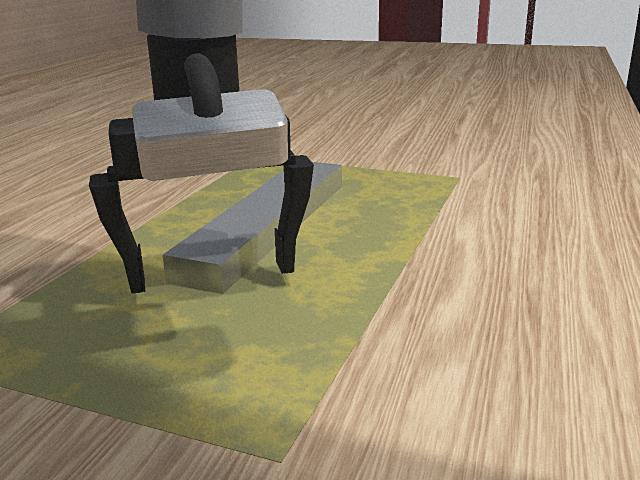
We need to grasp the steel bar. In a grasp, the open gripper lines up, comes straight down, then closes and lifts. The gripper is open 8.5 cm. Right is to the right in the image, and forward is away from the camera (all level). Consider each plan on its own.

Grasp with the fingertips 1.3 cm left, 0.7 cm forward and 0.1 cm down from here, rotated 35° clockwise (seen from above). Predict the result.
It swings in the fingers, since they grip too far from its center of mass.

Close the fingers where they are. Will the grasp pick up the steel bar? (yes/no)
no
